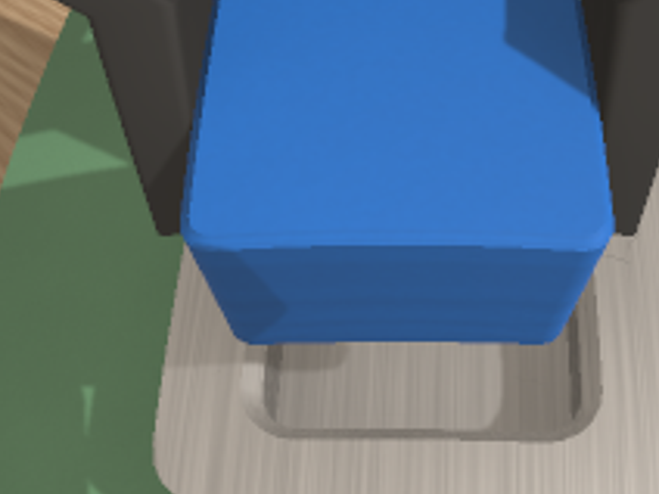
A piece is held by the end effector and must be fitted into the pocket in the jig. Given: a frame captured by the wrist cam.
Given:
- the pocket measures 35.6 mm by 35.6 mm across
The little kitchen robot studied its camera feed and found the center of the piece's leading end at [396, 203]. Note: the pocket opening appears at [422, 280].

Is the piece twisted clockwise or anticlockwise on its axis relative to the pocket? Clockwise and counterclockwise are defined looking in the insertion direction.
Anticlockwise
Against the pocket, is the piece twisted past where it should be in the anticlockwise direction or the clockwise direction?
anticlockwise
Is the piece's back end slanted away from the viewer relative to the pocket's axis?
No
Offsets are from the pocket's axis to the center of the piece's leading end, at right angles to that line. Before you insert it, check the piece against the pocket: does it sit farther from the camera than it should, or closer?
Farther
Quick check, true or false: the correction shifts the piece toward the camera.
True
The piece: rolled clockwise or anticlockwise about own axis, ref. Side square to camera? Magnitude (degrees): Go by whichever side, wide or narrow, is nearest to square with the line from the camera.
0°
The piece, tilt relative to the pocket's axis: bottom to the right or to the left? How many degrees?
Left, 3°
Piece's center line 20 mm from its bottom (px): [396, 76]
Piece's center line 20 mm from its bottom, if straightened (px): [380, 58]
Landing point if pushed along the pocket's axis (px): [404, 274]
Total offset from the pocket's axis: 0.2 cm
